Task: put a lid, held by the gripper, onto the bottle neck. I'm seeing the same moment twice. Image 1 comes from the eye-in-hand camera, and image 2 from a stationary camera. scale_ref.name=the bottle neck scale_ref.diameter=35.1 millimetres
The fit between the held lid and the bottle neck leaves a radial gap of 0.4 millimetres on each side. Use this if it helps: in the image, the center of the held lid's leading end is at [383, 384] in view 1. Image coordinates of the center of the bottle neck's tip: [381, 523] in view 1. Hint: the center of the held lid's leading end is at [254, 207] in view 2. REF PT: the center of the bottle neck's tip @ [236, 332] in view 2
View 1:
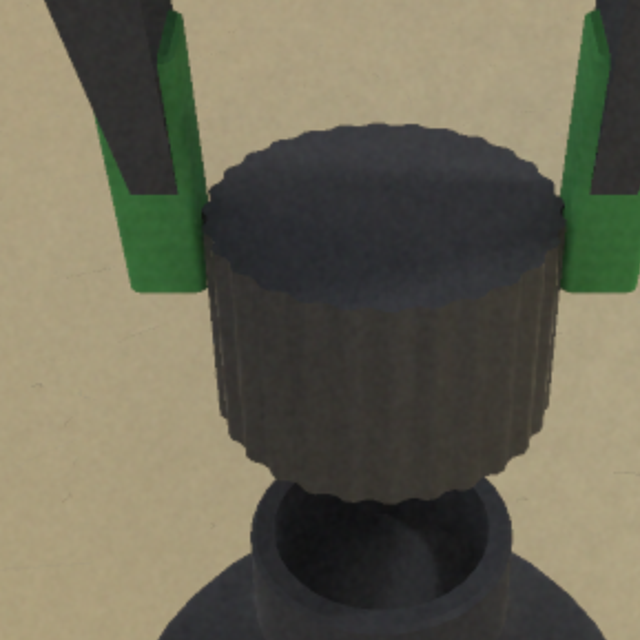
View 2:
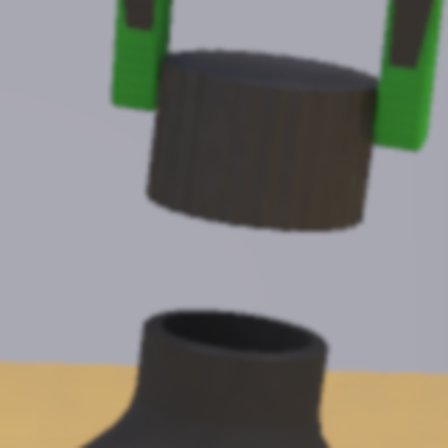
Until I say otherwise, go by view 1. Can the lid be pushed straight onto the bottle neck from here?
Yes. It's lined up and straight, so guide it straight on.
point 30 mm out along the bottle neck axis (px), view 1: [381, 345]
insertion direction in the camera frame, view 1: [0.00, 0.85, 0.53]
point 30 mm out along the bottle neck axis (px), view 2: [256, 175]
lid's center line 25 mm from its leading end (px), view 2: [271, 73]
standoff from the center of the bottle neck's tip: 0.0240 m
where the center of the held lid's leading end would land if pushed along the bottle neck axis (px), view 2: [237, 332]
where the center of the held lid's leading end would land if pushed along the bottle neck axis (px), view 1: [383, 523]
